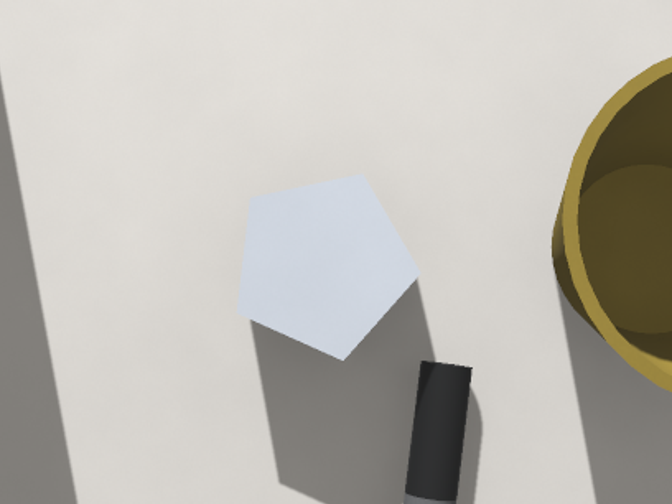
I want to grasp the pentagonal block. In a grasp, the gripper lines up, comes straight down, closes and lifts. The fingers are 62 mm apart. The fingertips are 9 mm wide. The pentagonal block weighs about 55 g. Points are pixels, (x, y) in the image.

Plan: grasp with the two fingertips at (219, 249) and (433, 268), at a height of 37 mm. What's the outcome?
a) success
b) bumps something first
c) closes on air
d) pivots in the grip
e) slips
c
